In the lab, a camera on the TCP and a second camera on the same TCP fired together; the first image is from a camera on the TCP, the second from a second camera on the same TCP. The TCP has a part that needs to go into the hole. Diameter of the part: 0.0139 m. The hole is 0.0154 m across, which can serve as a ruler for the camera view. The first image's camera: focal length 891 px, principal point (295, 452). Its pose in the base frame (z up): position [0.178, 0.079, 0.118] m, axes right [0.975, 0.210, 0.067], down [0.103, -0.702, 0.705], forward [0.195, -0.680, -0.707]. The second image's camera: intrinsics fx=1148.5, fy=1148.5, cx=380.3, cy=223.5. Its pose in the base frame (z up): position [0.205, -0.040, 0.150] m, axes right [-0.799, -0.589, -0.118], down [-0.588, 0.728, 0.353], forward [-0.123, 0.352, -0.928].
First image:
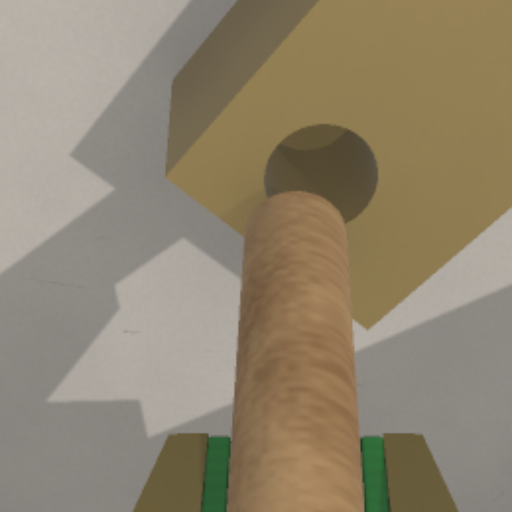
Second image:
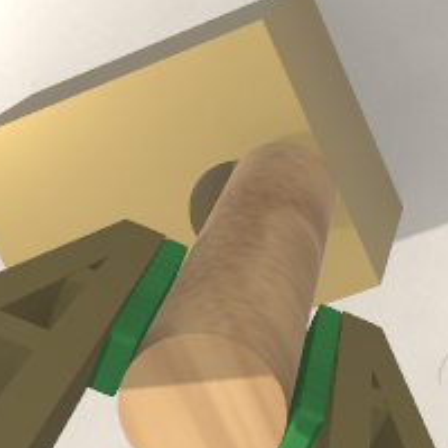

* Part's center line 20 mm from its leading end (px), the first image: (295, 332)
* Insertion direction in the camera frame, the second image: [0.12, -0.35, 0.93]
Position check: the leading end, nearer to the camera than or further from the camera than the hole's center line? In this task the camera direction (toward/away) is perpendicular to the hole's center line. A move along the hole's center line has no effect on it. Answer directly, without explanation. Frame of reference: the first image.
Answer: Further
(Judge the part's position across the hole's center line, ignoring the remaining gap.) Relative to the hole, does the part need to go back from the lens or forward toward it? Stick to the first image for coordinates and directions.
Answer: Forward toward the lens, 5.9 mm.
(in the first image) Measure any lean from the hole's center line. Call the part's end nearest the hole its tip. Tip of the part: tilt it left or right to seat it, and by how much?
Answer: Left by 4°
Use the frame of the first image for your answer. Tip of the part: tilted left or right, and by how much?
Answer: Right by 4°
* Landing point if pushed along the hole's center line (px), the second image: (287, 185)
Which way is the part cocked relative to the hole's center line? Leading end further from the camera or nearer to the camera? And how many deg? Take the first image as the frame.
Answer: 3 degrees nearer
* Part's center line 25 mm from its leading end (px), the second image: (256, 262)
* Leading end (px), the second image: (282, 193)
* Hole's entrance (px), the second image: (244, 214)
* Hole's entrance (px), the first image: (321, 179)
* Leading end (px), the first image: (295, 236)
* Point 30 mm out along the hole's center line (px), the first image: (344, 312)
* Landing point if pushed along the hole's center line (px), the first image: (293, 223)
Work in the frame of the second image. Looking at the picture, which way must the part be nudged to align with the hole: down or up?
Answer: Down
